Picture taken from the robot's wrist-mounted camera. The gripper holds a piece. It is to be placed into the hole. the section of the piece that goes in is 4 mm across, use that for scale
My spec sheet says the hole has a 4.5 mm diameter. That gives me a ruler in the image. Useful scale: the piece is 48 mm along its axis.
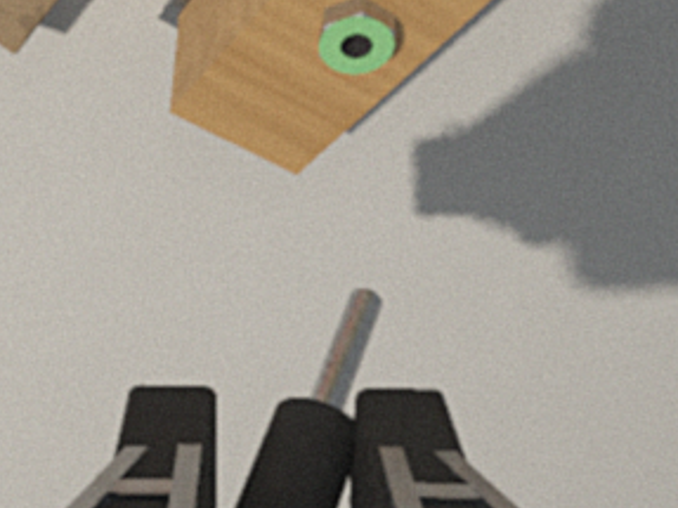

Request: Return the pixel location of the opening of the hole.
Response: [356, 46]
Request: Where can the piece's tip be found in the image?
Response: [367, 295]
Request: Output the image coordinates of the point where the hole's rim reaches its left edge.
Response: [339, 47]
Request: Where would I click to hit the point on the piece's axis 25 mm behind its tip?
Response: [297, 479]
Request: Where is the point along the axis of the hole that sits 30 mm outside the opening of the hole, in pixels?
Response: [360, 222]
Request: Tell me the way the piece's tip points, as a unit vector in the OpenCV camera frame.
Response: [0.36, -0.78, 0.51]
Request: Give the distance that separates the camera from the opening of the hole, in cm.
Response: 15.4 cm
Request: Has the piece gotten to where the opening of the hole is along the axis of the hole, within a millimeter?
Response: no
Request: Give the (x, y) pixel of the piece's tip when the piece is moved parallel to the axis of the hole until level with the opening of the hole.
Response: [361, 53]
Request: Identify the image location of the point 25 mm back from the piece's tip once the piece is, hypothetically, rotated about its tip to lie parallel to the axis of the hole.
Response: [373, 494]
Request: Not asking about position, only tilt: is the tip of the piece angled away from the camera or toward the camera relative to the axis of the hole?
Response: away
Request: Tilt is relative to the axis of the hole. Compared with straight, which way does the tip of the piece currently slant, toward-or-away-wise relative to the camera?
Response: Away from the camera
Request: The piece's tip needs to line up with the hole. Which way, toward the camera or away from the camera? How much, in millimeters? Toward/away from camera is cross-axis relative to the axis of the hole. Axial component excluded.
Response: toward, 1 mm
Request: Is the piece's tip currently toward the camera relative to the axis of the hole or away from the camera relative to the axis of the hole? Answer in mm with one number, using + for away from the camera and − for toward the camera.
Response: +1
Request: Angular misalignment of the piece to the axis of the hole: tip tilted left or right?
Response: right
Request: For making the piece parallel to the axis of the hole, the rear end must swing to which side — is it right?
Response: yes
